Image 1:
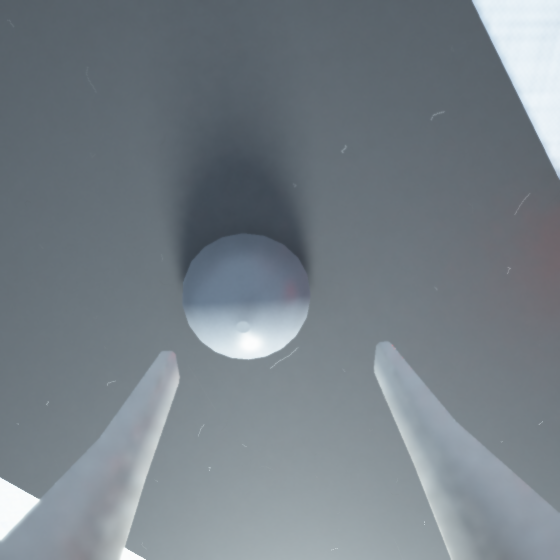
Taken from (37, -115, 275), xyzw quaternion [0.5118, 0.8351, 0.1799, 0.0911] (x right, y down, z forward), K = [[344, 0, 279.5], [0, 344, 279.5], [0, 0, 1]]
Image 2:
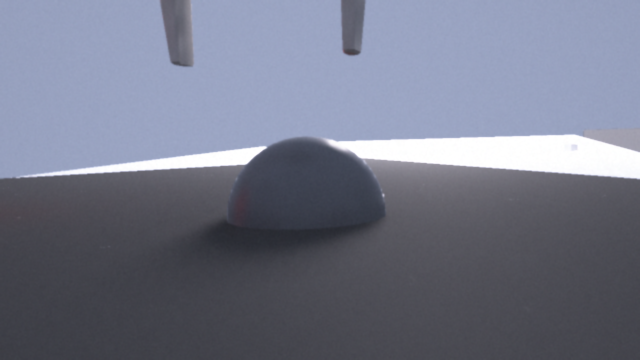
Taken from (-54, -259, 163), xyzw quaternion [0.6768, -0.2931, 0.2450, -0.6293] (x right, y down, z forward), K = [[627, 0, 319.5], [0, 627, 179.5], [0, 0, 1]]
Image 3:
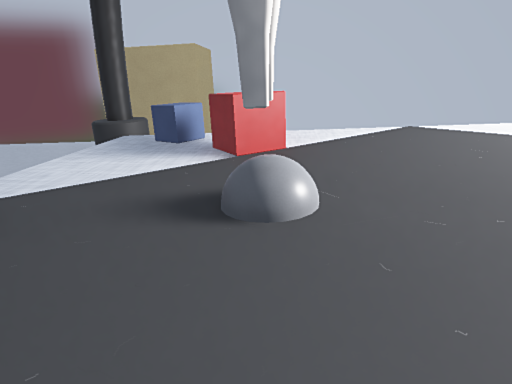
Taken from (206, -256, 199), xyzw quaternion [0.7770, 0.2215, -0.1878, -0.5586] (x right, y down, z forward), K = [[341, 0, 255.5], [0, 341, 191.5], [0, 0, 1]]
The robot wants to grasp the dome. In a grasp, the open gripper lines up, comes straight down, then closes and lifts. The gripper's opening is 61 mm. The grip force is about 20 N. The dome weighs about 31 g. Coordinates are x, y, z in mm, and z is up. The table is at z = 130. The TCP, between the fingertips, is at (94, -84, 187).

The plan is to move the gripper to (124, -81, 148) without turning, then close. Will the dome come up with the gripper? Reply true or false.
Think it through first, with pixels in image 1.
Open fingertips: (180, 362) and (317, 357)
Their height above the table: 18 mm
Way in: clear.
The fingers overlap it by 5 mm from their tips.
They meet a corner or a slope.
That's too steep for friction to hold.
Answer: false
